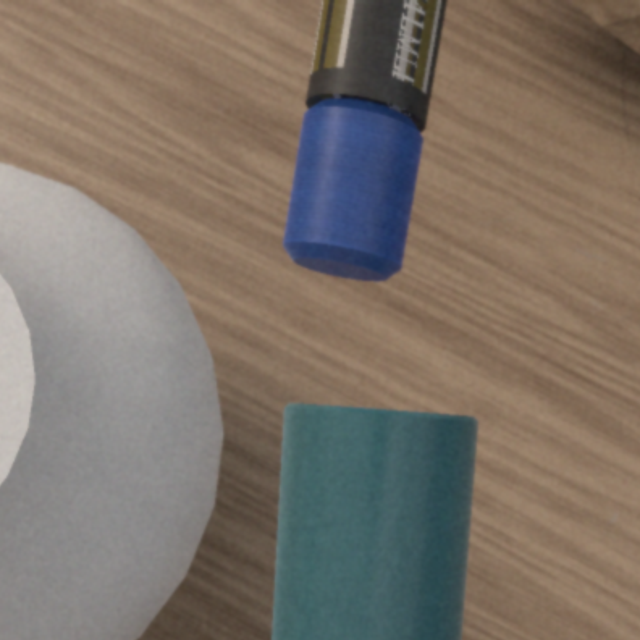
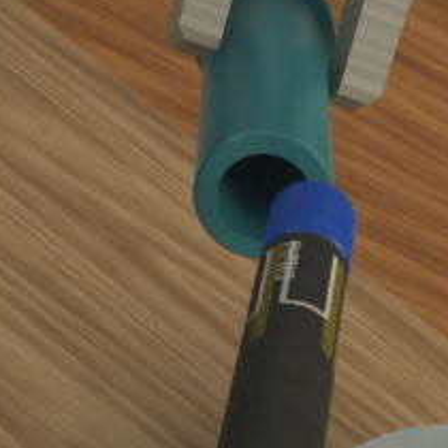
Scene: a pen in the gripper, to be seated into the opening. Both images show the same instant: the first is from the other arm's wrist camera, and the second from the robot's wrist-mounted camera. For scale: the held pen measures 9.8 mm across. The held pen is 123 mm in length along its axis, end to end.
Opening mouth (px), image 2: [264, 198]
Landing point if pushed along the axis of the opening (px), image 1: [332, 405]
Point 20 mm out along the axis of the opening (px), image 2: [263, 286]
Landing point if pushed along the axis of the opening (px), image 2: [311, 170]
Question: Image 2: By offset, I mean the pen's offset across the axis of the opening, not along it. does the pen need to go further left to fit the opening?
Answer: yes
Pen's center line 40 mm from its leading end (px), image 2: [275, 425]
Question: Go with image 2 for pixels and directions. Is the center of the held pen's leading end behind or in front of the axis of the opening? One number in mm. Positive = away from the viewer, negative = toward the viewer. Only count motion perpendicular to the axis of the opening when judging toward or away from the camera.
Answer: -3
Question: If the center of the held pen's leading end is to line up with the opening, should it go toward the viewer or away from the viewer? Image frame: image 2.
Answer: Away
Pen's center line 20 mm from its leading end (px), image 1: [382, 16]
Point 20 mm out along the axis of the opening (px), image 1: [397, 171]
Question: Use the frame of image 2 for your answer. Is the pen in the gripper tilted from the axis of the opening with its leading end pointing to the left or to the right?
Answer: Right
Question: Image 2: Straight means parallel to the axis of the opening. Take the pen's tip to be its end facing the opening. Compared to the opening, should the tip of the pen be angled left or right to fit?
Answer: Left.
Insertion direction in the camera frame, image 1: [-0.07, 0.99, 0.14]
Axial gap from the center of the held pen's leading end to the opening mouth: 11 mm
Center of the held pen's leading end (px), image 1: [340, 270]
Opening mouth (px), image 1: [382, 409]
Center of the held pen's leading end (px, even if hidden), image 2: [313, 216]
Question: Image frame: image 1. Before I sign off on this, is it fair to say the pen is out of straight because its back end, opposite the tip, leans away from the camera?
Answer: Yes
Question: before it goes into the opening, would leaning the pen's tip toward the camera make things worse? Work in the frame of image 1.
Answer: yes
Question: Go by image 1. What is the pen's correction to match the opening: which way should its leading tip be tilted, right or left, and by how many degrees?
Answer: Right, 6 degrees
